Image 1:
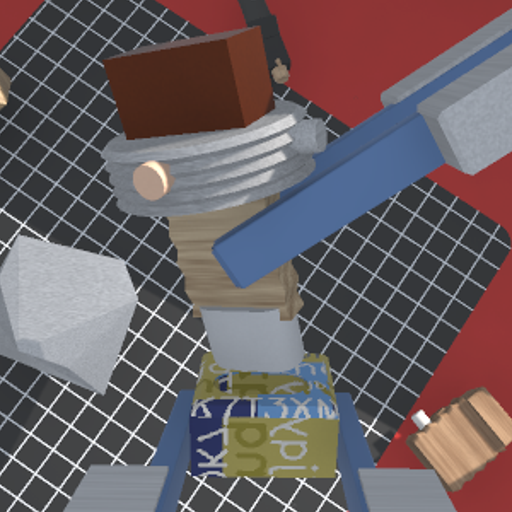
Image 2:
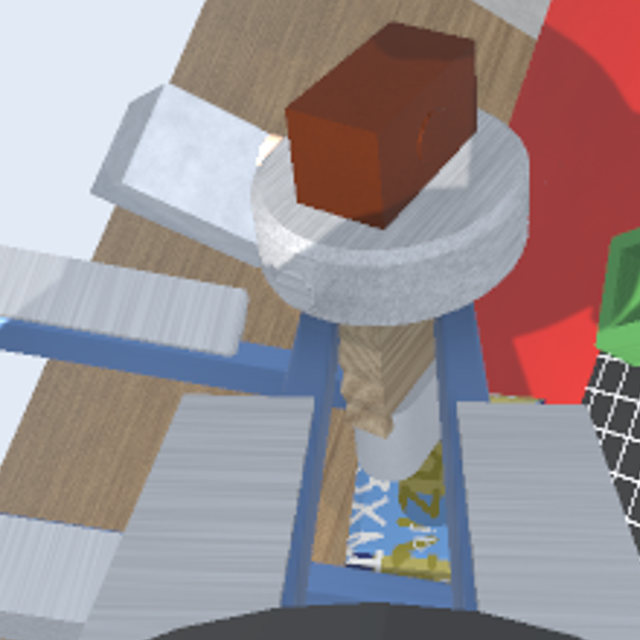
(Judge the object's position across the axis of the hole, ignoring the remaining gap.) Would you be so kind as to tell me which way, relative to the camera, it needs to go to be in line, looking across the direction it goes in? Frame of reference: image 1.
Away from the camera
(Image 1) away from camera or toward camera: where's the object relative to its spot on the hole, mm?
toward camera, 4.9 mm
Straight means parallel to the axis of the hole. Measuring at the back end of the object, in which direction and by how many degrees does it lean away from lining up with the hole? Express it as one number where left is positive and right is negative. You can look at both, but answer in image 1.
+13°
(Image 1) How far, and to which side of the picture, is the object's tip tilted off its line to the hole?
13° to the right
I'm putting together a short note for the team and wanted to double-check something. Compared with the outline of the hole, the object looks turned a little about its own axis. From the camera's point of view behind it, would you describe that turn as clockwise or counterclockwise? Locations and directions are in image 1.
Clockwise
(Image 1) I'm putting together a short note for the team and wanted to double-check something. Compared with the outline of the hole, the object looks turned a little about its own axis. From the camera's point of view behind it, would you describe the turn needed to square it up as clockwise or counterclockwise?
Counterclockwise
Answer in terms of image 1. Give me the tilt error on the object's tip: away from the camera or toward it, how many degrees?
Away from the camera, 6°
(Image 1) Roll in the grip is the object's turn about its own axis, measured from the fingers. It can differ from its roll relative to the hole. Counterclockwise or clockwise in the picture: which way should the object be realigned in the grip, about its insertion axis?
counterclockwise
